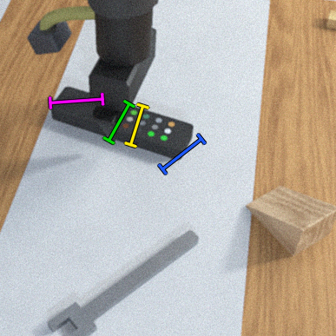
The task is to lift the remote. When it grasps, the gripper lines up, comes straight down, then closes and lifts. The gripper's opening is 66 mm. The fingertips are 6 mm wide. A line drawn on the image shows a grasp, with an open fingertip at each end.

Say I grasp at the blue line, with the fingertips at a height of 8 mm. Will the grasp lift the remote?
No.
